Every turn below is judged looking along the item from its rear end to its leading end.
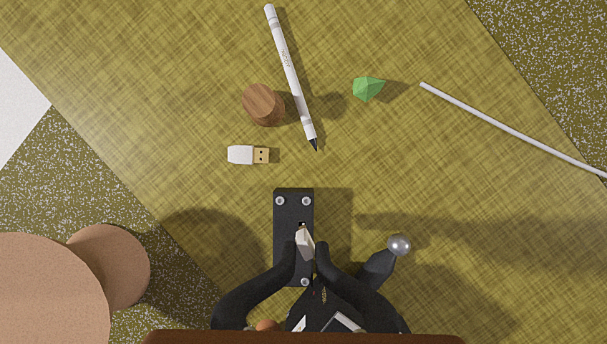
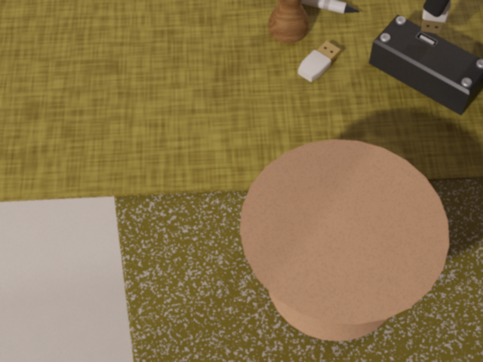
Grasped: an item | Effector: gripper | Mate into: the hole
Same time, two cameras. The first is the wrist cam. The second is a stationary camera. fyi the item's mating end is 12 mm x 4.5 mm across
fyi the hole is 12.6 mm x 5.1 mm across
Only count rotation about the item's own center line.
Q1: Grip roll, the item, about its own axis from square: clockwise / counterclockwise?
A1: Counterclockwise
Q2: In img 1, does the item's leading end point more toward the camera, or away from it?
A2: Away
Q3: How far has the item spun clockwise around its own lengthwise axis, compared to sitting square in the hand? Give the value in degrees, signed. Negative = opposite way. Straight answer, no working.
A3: -27
